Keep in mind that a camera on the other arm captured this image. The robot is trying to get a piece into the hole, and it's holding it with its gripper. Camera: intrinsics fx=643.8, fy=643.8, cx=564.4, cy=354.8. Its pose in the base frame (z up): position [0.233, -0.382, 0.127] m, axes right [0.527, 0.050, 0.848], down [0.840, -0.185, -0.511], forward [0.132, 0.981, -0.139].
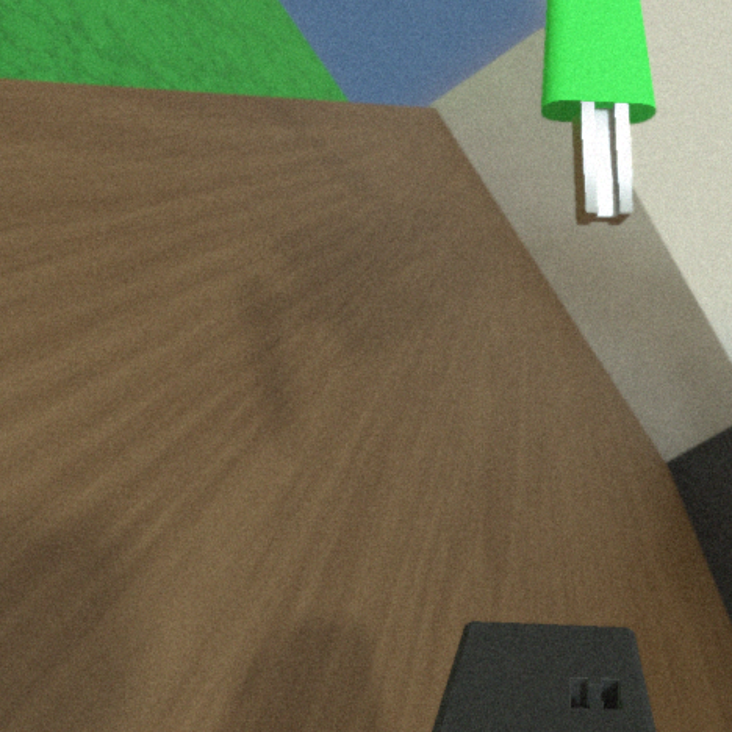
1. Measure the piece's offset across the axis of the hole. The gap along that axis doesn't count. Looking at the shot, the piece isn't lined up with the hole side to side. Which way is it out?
Left
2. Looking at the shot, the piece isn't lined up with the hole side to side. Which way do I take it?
Right
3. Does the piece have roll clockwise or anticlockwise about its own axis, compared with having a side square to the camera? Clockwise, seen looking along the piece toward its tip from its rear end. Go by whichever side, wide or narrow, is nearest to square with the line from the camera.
anticlockwise
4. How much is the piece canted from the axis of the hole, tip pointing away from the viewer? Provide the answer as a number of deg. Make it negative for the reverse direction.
-7
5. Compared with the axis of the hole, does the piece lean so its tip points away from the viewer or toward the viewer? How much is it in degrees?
toward, 7 degrees
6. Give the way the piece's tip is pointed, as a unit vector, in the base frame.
[0.85, -0.24, -0.47]
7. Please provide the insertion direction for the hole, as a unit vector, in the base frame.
[0.82, -0.12, -0.56]
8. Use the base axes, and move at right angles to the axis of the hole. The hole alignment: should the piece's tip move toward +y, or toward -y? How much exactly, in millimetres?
0 mm
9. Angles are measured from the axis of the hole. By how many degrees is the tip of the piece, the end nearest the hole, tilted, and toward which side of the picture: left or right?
5° to the right
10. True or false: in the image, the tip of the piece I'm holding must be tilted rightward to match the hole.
False
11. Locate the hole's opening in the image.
(595, 692)
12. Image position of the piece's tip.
(603, 219)
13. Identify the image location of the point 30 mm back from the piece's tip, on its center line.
(593, 2)
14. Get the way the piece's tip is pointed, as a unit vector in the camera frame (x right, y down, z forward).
[0.04, 1.00, -0.06]
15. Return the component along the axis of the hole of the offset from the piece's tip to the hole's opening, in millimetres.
66 mm
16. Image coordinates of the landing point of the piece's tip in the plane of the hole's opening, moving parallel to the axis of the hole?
(581, 692)
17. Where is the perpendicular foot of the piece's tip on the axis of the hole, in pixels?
(618, 220)
